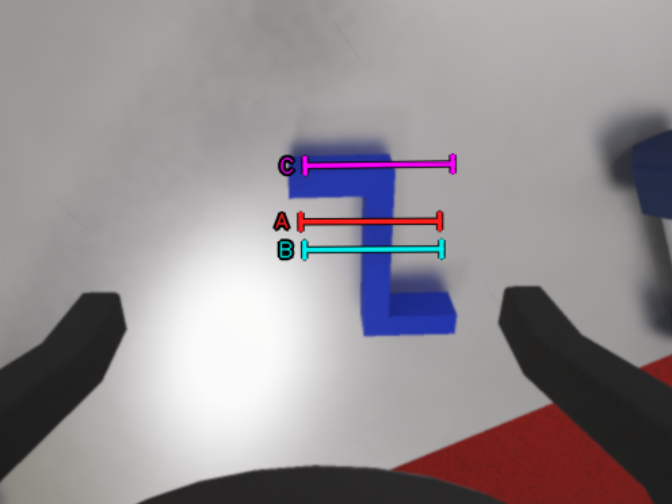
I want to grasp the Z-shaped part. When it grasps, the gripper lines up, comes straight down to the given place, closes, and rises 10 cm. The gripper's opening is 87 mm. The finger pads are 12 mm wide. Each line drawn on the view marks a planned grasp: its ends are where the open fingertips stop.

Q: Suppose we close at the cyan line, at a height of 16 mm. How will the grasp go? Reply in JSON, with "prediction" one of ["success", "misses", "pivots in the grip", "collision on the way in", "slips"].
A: {"prediction": "success"}
